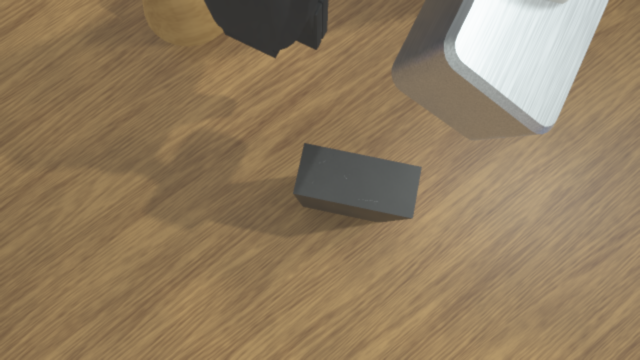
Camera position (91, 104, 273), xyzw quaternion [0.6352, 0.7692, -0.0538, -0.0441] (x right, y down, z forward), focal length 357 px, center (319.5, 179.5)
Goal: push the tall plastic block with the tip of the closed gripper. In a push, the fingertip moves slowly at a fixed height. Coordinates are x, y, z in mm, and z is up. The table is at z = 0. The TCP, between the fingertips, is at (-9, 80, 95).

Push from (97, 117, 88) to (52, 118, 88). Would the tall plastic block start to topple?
Yes.
